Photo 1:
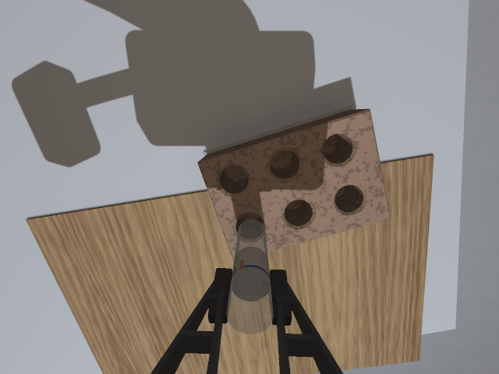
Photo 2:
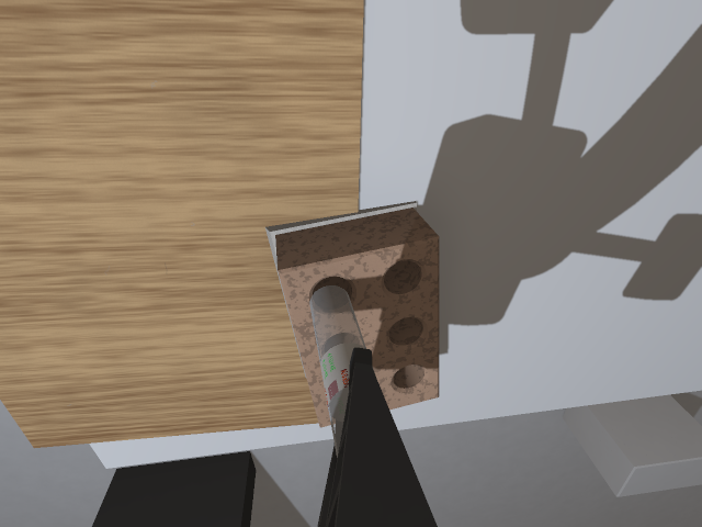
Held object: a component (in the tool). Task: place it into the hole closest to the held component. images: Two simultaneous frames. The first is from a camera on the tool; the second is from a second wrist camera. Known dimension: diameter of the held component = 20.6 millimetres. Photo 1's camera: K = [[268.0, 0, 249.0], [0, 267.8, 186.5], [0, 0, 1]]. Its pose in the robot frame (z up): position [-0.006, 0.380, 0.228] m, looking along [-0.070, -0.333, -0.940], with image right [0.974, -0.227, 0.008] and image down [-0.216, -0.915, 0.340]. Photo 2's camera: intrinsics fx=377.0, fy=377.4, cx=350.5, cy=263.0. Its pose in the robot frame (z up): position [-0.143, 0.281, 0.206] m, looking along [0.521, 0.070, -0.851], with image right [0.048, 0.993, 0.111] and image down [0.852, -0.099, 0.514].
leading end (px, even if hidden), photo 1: [251, 231]
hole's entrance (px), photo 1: [249, 227]
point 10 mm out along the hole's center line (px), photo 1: [249, 233]
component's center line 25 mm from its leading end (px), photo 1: [251, 247]
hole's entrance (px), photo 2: [333, 295]
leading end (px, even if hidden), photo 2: [329, 301]
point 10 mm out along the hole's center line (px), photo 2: [336, 307]
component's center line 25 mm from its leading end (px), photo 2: [337, 332]
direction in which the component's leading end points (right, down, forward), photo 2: [-0.20, -0.50, 0.84]
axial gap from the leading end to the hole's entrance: 2.4 mm
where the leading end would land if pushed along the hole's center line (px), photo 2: [328, 298]
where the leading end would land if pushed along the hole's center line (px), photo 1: [251, 230]
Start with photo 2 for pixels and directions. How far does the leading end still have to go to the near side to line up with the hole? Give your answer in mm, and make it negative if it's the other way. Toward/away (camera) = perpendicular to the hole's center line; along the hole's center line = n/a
1.0
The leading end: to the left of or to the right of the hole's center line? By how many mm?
2.5 mm left
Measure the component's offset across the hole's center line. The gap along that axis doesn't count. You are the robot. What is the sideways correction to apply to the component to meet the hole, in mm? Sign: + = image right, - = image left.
+2.5 mm
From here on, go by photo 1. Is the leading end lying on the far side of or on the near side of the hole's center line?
far side
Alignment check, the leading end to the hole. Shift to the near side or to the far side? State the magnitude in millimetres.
1.9 mm to the near side
